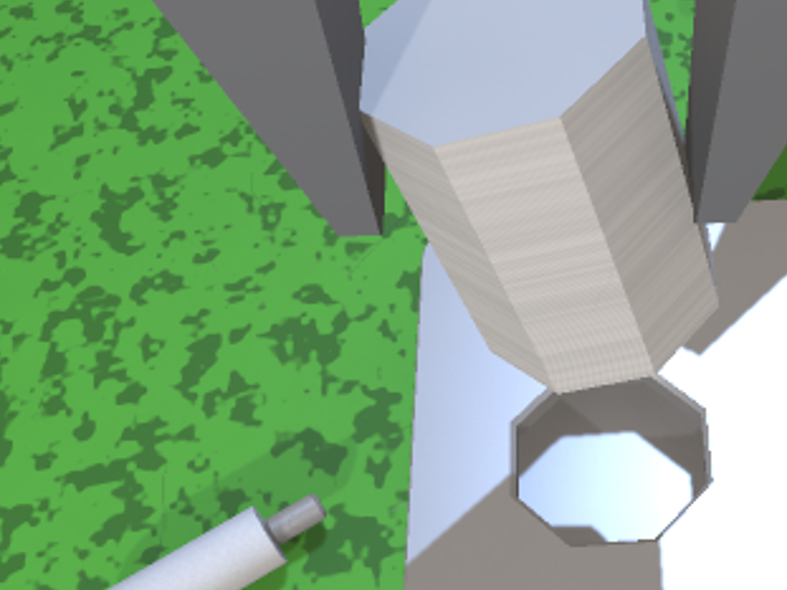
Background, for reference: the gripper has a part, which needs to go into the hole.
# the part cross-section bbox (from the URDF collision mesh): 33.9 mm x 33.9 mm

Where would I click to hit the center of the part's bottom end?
(600, 292)
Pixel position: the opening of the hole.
(609, 451)
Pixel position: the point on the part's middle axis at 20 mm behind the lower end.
(562, 196)
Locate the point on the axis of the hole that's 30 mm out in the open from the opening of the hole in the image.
(596, 363)
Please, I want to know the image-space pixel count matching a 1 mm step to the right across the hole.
5.5
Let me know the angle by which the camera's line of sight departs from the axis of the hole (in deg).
28
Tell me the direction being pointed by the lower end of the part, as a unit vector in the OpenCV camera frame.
[0.24, 0.55, 0.80]
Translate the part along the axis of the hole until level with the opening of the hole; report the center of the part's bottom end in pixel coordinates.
(619, 437)
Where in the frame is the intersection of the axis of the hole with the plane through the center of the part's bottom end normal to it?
(588, 308)
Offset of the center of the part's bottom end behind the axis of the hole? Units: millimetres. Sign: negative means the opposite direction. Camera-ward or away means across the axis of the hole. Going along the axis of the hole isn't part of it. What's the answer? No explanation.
3
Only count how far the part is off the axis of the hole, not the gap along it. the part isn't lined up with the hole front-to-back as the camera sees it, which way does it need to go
forward, toward the camera
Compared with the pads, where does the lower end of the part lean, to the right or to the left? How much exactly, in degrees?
15 deg right
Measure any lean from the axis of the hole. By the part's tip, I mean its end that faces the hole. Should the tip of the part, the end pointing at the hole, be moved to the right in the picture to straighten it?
No
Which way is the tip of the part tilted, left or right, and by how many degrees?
Right, 10 degrees
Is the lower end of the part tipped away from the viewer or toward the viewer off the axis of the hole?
Toward
